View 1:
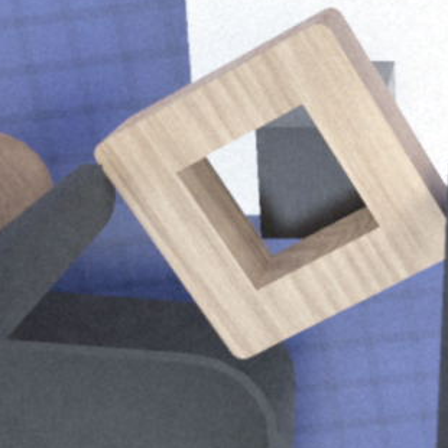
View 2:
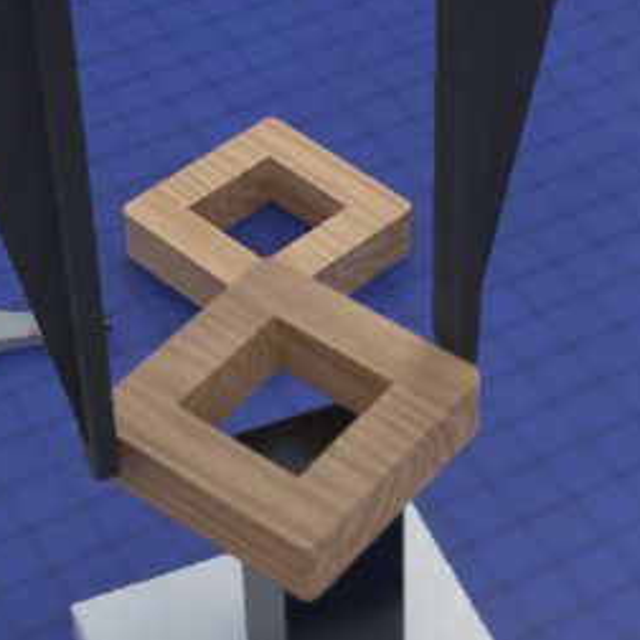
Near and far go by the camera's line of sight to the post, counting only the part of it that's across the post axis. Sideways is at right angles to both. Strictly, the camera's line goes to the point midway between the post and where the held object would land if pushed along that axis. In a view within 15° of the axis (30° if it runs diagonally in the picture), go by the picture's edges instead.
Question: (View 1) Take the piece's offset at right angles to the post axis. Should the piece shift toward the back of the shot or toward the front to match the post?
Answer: Toward the back
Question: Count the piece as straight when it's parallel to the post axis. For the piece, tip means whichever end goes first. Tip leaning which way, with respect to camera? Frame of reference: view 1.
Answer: Toward the camera.
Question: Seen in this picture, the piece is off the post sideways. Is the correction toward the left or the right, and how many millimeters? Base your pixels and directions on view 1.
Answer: Toward the right, 5 mm
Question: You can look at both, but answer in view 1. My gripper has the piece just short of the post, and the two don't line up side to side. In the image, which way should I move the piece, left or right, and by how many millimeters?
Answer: Right, 5 mm
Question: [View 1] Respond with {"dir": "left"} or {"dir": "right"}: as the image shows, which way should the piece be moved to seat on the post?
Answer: {"dir": "right"}
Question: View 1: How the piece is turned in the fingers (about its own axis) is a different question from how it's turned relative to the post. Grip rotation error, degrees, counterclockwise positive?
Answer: +29°
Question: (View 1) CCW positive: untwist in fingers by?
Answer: -29°
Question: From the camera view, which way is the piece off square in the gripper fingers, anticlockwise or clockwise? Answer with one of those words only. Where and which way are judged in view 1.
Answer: anticlockwise
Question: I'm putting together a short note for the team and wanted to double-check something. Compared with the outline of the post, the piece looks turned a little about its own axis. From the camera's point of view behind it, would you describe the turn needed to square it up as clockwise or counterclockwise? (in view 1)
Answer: Clockwise
